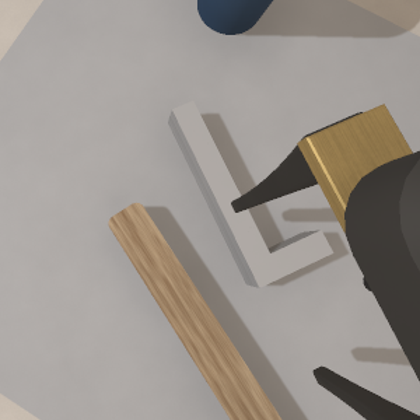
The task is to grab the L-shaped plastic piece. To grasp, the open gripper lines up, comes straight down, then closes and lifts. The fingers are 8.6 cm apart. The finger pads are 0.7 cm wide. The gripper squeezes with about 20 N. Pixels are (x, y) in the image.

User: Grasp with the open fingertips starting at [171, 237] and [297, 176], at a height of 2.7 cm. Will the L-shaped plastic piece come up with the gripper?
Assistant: No
